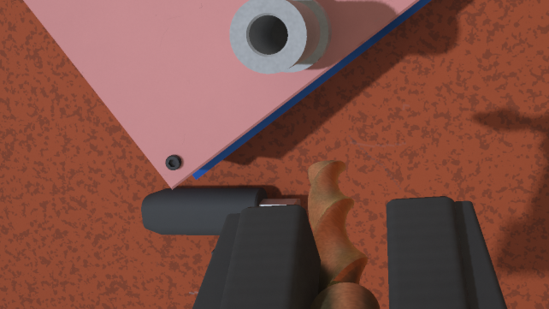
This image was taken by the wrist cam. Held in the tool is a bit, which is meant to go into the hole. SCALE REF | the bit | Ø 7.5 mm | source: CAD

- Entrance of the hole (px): (267, 35)
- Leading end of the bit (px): (326, 168)
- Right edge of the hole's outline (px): (287, 35)
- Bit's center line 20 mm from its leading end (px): (331, 208)
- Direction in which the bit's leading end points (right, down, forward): [-0.09, -0.11, 0.99]
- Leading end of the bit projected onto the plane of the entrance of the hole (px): (328, 164)
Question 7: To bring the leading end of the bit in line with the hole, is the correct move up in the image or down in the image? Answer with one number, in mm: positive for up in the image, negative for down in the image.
26
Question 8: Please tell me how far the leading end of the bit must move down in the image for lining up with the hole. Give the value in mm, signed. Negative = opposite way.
-26
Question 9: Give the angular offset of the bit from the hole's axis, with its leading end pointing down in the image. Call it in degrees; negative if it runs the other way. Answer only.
-1.9
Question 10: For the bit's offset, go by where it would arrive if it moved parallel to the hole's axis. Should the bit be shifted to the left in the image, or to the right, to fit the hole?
It should be shifted to the left.
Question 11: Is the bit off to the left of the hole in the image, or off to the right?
It's off to the right.
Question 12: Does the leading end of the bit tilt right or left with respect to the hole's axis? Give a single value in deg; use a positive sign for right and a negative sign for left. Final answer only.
-8.1
